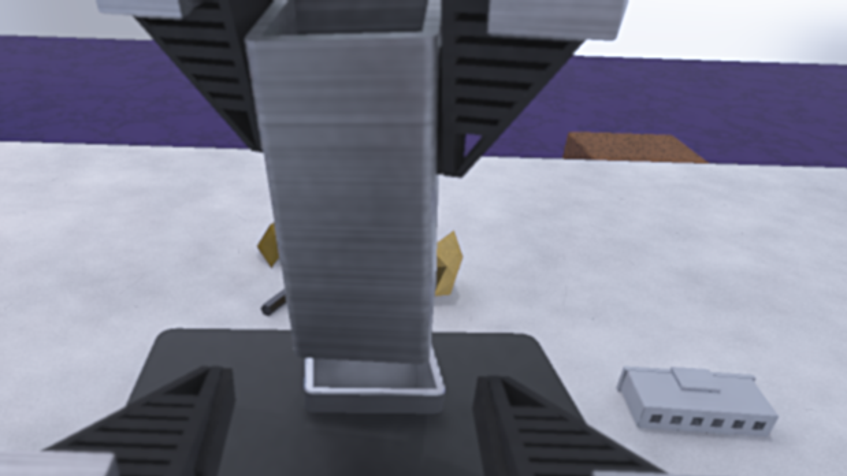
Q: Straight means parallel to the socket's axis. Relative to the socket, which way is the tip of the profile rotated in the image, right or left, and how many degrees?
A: Right, 5 degrees

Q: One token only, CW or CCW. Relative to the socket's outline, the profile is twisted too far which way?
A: CW

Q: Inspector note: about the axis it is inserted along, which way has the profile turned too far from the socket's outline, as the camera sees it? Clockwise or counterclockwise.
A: clockwise

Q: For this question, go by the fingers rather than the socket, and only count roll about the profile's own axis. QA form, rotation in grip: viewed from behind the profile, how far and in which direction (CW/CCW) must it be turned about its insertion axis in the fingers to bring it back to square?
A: 14° CW

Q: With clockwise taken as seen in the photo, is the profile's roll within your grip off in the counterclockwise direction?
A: Yes

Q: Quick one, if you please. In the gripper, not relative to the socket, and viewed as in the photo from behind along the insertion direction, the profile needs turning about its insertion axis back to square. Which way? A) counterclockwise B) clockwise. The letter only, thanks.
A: B

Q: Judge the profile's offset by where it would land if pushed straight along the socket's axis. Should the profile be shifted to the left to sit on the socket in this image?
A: No

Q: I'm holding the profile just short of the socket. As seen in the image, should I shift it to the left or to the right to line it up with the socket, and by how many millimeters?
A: To the right, 1.3 mm

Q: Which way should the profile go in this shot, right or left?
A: It should go right.

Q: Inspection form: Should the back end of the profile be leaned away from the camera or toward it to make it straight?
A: The back end should be leaned 13° away from the camera.

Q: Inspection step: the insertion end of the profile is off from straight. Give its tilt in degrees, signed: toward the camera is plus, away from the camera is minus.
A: -13°

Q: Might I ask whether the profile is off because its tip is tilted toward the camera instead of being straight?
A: No

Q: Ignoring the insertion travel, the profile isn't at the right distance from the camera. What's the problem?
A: It's too close to the camera.

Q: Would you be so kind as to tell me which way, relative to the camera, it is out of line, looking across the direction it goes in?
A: Toward the camera
